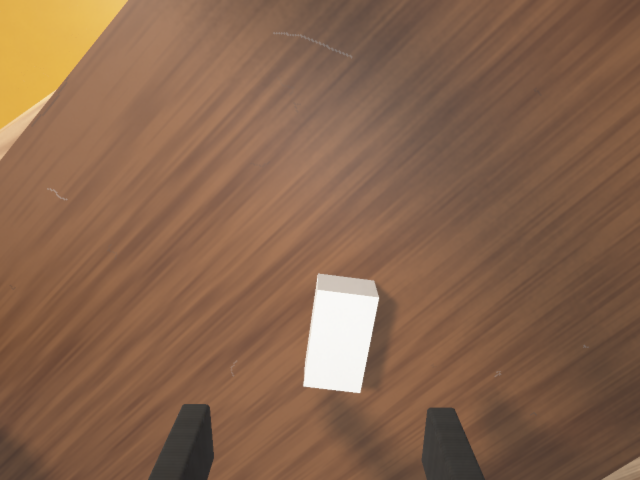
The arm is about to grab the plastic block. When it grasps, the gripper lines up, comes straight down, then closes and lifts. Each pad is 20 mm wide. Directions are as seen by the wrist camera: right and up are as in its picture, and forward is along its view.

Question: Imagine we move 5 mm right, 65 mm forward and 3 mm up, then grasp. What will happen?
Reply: It's held firmly, and lifts cleanly.

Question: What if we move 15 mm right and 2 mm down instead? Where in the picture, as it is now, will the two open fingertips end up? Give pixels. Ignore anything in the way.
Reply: [258, 436] and [469, 439]

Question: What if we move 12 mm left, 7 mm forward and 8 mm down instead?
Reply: [183, 444] and [384, 447]
